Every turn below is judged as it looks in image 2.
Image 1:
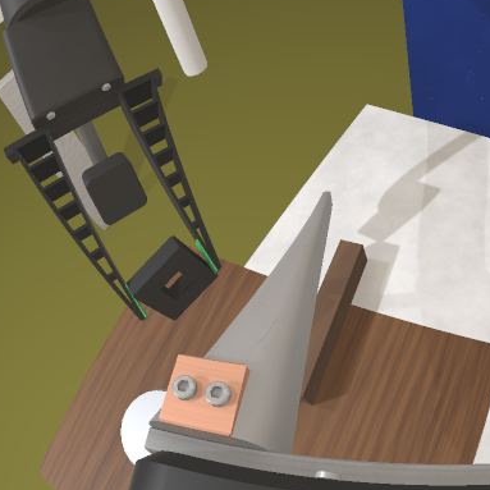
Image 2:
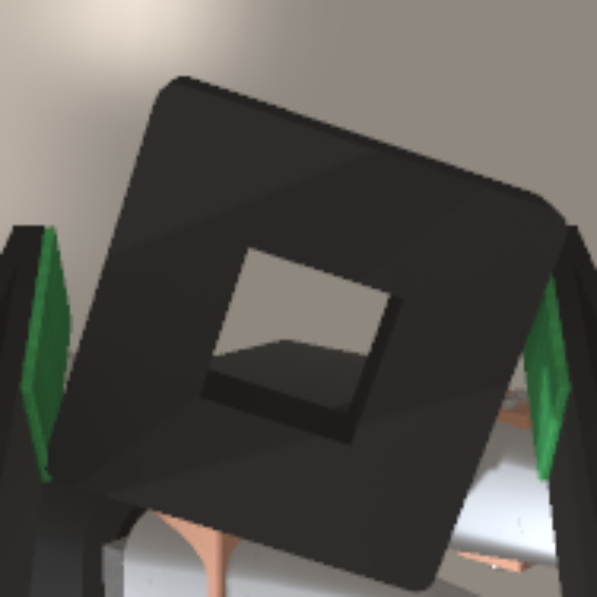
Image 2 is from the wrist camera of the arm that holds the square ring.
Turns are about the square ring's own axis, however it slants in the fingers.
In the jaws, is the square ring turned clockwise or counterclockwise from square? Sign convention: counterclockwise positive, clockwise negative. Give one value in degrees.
-18
